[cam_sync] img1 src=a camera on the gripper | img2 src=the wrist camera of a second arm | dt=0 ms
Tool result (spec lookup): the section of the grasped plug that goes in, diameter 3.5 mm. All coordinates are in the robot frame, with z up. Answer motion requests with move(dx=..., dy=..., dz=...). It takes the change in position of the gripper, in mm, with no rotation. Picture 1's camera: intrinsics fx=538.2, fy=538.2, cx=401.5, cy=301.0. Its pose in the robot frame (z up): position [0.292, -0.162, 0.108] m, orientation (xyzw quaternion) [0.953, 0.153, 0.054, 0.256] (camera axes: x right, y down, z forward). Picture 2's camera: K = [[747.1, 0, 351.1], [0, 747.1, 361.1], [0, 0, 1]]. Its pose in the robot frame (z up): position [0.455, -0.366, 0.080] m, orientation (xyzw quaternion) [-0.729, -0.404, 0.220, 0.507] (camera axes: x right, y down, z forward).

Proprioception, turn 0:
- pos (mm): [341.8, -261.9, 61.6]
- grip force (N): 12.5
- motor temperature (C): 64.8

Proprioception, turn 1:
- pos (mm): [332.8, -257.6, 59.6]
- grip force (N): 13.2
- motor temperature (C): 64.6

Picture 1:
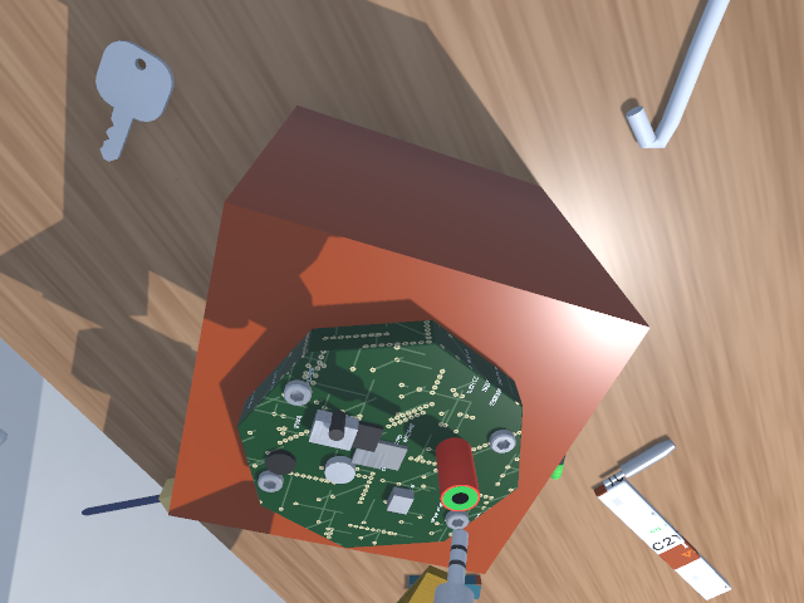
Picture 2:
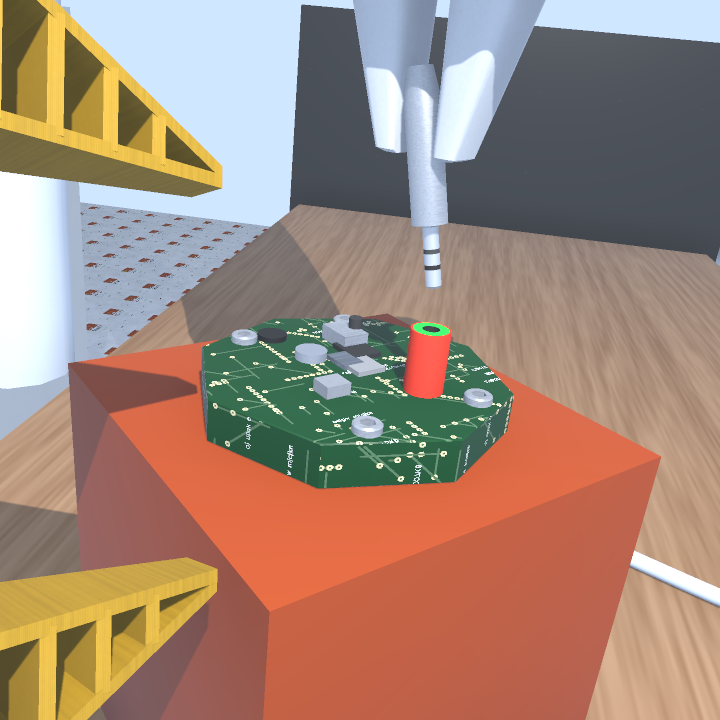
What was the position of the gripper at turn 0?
[341.8, -261.9, 61.6]

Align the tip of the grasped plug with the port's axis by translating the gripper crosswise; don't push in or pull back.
move(dx=1.2, dy=-0.1, dz=0.0)

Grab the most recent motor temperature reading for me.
64.6 C
